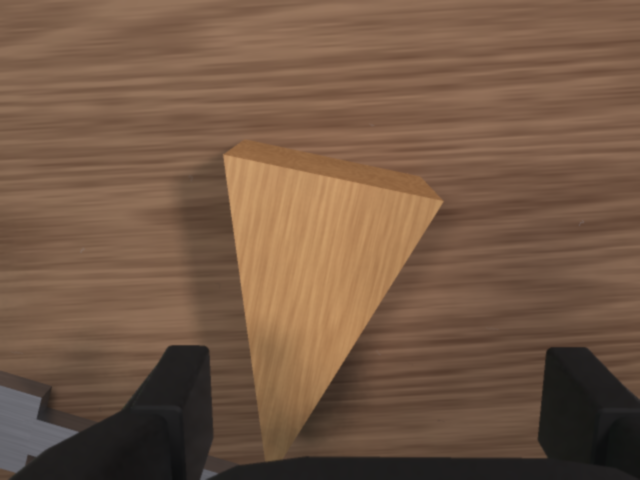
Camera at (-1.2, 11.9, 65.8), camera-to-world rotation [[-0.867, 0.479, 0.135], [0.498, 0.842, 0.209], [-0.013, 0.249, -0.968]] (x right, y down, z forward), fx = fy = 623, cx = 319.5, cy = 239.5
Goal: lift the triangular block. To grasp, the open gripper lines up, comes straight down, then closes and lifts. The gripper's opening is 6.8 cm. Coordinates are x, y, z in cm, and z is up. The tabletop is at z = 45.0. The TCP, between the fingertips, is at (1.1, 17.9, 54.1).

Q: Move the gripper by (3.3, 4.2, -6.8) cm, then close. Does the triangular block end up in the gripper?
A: Yes.
